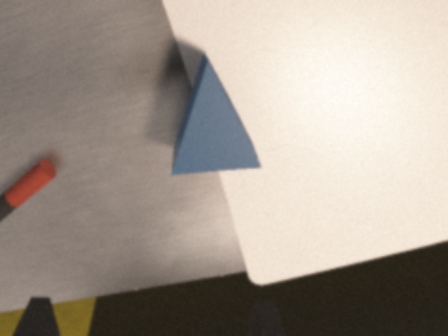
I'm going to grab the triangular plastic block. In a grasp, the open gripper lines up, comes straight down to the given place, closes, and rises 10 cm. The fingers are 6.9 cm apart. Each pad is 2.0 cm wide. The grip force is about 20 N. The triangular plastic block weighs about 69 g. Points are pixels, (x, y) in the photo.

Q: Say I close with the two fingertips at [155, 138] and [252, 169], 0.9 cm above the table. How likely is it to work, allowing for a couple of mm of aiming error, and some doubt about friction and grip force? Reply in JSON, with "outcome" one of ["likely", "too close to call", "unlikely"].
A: {"outcome": "too close to call"}
